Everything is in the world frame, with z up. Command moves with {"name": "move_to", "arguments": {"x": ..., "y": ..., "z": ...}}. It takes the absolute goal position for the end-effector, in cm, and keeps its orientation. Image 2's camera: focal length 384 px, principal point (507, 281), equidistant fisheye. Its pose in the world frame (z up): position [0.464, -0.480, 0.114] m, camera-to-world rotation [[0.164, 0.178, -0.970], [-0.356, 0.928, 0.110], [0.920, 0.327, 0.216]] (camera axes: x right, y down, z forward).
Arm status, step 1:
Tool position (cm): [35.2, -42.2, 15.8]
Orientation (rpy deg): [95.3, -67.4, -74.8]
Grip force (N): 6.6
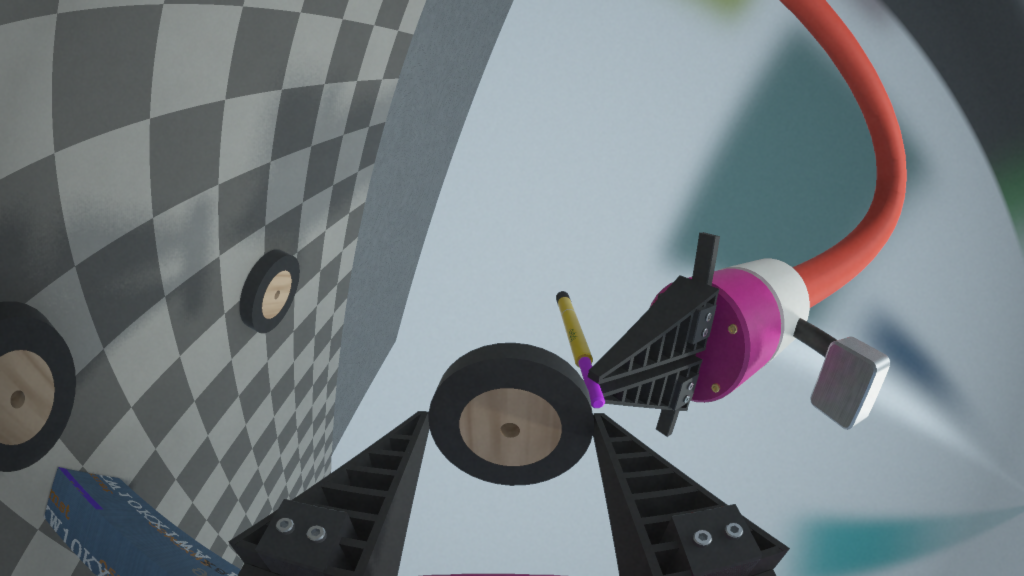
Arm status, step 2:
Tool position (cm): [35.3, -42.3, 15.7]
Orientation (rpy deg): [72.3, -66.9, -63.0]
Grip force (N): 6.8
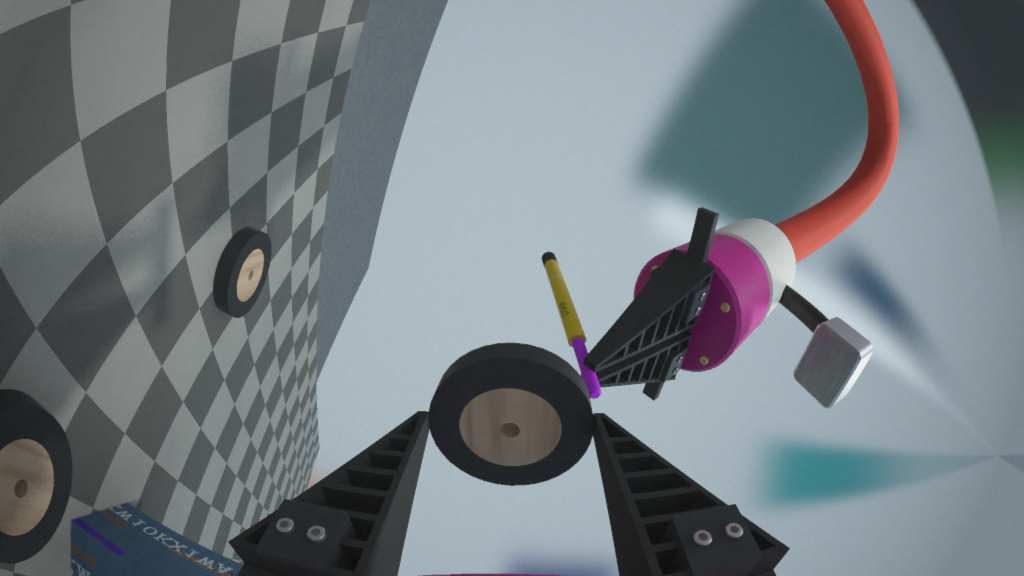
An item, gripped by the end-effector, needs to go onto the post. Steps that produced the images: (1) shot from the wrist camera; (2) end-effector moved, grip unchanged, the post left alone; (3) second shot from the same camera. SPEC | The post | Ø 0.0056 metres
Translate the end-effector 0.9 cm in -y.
{"name": "move_to", "arguments": {"x": 35.3, "y": -43.2, "z": 15.7}}

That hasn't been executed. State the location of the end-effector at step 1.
[35.2, -42.2, 15.8]

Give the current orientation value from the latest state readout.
[72.3, -66.9, -63.0]
